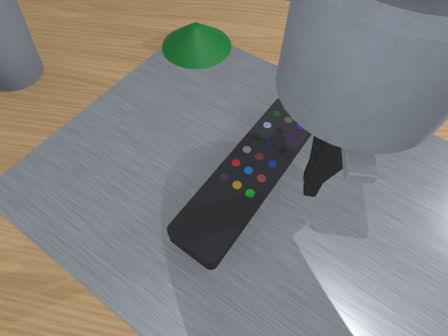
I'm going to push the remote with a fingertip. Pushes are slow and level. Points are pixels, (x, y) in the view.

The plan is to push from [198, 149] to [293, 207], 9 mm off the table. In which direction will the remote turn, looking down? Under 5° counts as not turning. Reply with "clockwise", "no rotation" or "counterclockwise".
counterclockwise
